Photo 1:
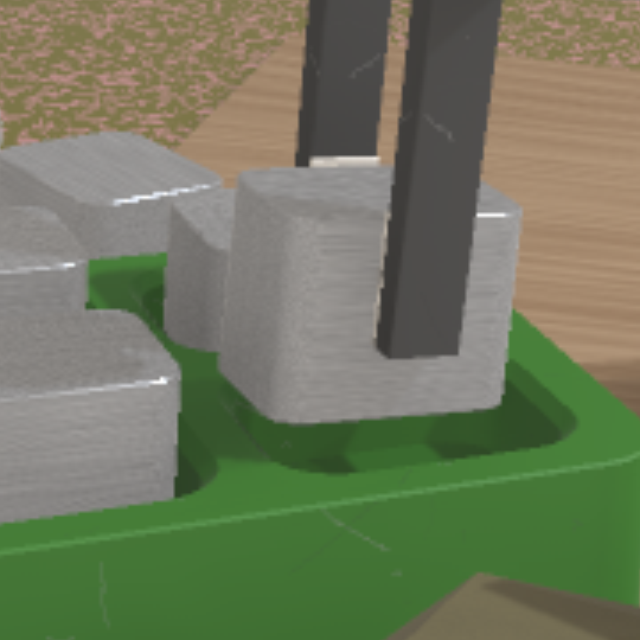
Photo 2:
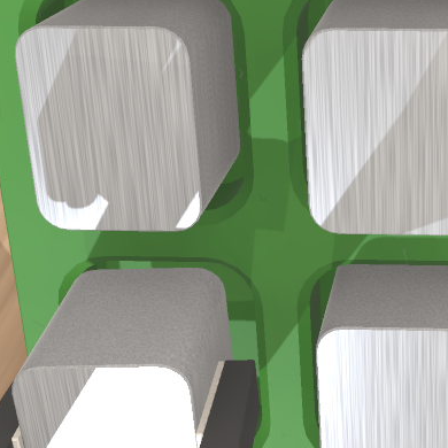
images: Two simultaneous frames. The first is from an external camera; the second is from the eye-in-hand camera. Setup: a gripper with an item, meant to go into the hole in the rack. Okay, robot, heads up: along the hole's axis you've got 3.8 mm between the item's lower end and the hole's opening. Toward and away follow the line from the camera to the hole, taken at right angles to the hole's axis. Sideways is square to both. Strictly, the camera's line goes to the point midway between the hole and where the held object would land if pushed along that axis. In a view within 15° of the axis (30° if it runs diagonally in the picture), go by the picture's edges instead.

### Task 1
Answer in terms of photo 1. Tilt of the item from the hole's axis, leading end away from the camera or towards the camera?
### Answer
Towards
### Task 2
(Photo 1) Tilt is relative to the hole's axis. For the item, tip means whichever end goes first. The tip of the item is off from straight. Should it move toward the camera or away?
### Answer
away
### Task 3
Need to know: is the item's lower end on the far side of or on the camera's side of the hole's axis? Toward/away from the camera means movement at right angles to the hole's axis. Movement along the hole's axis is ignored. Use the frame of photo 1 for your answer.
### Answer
Camera's side
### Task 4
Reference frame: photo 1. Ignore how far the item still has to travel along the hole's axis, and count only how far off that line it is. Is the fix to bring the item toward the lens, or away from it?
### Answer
Away from the lens, 2.1 mm.
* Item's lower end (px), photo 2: (157, 348)
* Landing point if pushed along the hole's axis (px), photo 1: (358, 412)
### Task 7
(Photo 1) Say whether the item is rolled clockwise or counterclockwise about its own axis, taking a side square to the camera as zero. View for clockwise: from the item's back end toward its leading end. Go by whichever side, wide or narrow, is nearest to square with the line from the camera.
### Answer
Counterclockwise
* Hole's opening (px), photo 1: (398, 407)
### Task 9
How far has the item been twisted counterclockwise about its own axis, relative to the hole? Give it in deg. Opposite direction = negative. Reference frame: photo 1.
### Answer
1
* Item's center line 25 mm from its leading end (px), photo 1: (378, 210)
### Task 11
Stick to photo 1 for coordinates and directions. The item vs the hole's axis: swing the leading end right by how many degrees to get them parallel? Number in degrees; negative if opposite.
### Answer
2
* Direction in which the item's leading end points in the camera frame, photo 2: [-0.02, -0.38, 0.92]
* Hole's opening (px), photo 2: (166, 364)
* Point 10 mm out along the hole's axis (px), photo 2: (149, 396)
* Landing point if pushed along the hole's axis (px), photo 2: (164, 337)
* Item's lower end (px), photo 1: (360, 385)
